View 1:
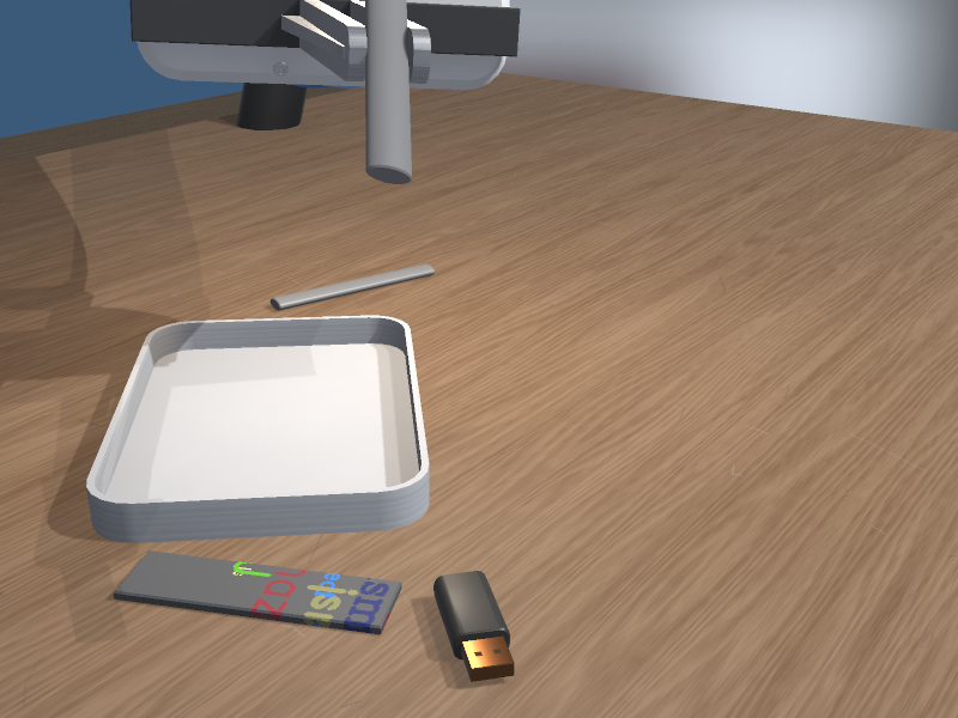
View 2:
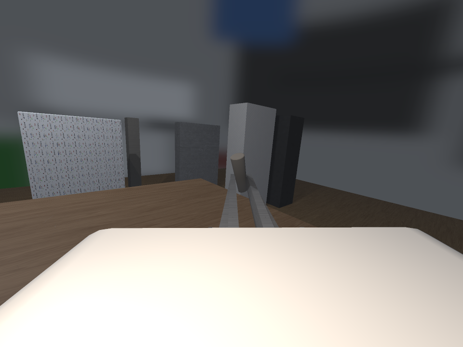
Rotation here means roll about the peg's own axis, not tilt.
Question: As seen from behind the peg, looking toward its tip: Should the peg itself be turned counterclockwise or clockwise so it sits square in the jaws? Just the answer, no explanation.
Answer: clockwise
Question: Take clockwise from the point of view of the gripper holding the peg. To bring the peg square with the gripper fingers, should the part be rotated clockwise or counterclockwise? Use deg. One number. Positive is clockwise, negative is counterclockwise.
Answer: 12
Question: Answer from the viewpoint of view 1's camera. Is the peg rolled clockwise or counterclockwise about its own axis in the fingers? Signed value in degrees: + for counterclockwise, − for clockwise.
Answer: -12
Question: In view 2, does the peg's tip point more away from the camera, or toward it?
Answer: away
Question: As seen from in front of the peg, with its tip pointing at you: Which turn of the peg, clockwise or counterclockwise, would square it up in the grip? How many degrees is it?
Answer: counterclockwise, 12°
